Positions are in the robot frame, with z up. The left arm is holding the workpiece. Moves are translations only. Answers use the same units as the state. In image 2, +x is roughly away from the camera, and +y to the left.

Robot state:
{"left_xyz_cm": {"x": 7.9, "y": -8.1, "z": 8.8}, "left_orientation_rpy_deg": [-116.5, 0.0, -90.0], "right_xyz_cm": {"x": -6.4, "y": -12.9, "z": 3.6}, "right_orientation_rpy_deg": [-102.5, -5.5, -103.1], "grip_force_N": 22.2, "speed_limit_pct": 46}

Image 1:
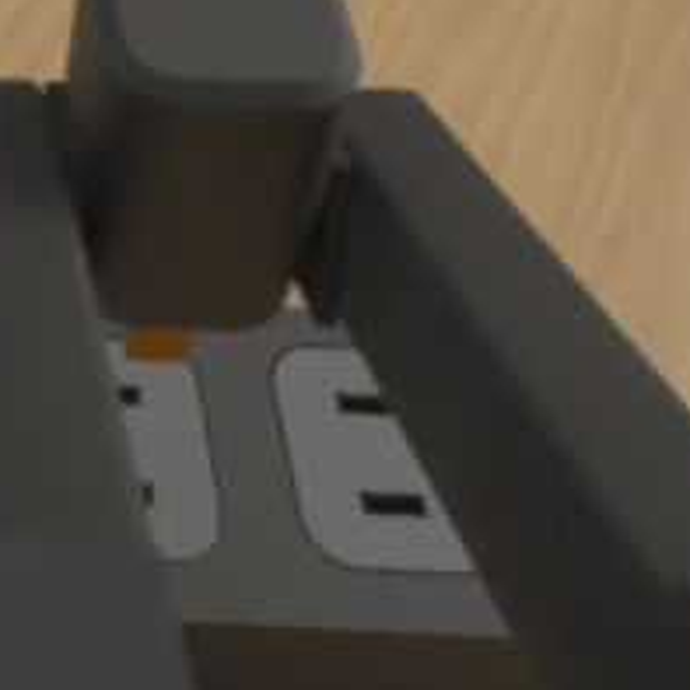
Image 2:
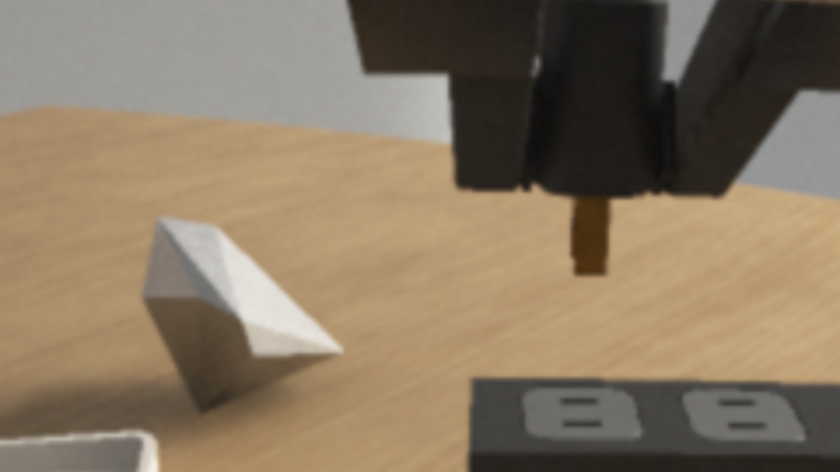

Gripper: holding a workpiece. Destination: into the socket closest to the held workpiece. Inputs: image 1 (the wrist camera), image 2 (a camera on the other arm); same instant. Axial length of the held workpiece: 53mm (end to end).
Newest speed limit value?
46%
